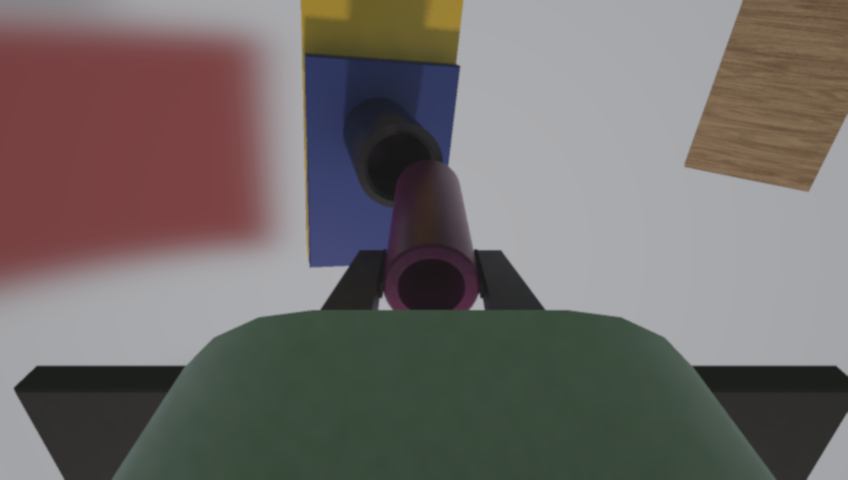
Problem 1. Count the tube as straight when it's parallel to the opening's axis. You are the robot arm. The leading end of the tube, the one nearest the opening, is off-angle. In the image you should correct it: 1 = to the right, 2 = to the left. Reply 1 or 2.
2
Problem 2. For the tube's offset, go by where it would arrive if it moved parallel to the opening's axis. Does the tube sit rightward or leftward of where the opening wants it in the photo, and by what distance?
Rightward, 8.9 mm
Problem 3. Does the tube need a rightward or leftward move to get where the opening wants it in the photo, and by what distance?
Leftward, 8.9 mm
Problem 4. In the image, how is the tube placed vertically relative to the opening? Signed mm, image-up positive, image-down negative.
-7.8 mm
